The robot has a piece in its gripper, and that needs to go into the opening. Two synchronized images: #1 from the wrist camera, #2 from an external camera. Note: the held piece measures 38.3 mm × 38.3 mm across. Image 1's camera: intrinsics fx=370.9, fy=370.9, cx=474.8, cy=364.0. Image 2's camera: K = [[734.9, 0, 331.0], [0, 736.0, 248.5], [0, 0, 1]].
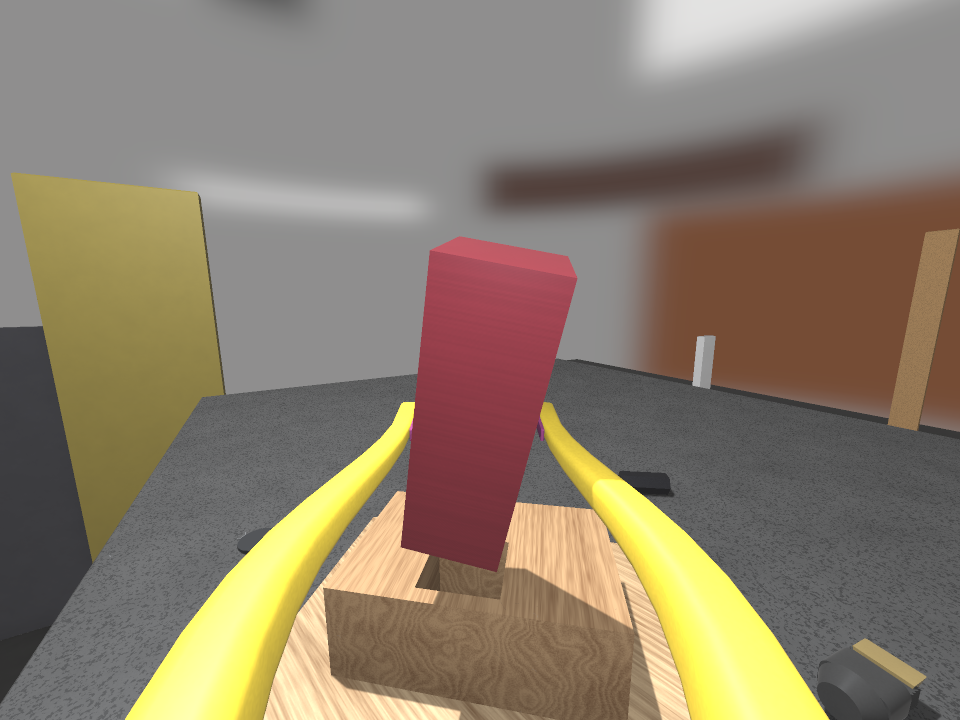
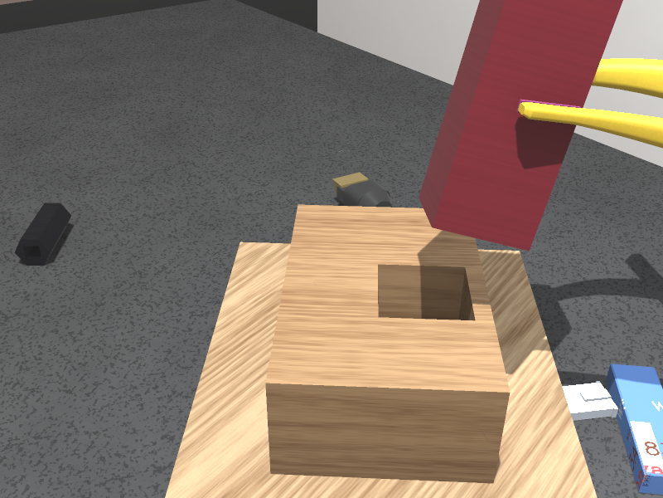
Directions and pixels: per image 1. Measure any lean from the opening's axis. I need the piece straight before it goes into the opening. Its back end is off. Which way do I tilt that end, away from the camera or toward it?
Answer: Away from the camera.
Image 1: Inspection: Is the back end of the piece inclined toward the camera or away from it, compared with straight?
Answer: The back end is inclined 16° toward the camera.
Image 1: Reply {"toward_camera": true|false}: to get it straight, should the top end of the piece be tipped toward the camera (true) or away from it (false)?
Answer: {"toward_camera": false}
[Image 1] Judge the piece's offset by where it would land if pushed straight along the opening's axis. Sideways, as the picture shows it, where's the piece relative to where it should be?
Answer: Too far left
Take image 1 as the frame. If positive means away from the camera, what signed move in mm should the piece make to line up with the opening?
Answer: +15.9 mm
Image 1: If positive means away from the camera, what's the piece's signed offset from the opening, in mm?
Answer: -15.9 mm
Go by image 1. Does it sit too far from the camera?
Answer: No.
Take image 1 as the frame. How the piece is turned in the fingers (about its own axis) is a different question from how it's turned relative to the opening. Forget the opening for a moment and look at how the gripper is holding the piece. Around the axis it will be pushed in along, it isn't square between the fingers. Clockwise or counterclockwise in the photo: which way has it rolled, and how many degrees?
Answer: clockwise, 9 degrees
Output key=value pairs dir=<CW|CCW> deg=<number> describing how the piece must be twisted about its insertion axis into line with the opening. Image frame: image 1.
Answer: dir=CW deg=2
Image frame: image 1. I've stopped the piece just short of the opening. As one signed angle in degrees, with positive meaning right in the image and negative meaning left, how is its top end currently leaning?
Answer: 8°
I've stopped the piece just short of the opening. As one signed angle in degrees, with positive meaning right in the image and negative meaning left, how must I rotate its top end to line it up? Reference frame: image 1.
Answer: -8°
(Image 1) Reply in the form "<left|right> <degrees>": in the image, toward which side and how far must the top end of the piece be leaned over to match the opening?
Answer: left 8
